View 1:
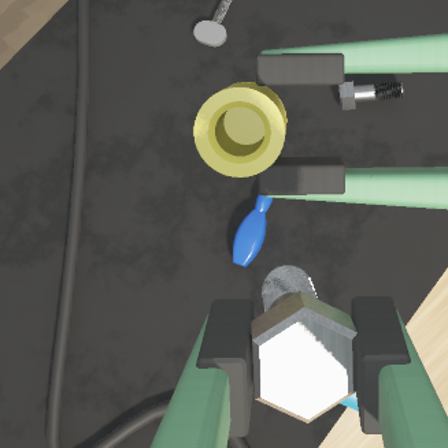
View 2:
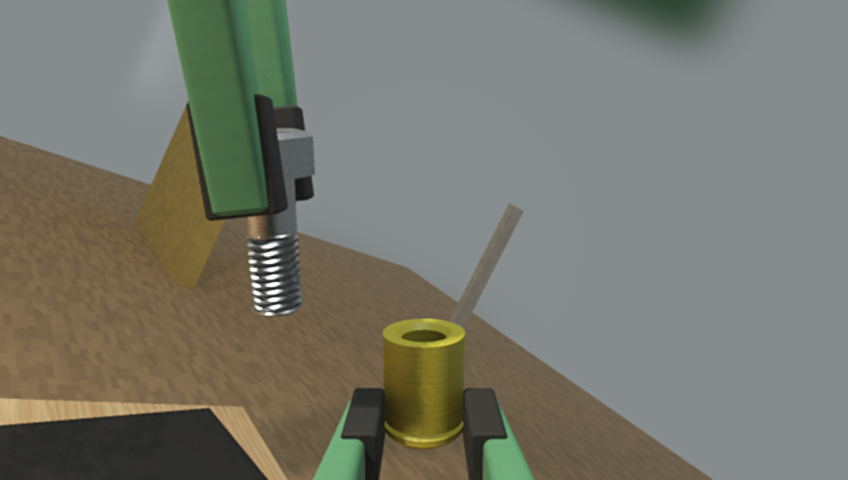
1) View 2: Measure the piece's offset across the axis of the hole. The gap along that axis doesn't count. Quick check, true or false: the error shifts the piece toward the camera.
True

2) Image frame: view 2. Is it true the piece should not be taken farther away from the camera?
No

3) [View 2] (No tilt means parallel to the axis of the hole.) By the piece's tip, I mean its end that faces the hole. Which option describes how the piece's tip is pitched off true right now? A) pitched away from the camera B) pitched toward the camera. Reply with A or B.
A

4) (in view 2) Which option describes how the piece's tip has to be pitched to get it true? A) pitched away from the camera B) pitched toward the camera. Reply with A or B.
B

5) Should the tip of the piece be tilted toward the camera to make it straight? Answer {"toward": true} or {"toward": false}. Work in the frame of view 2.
{"toward": true}

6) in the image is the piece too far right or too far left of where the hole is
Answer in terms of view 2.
too far left
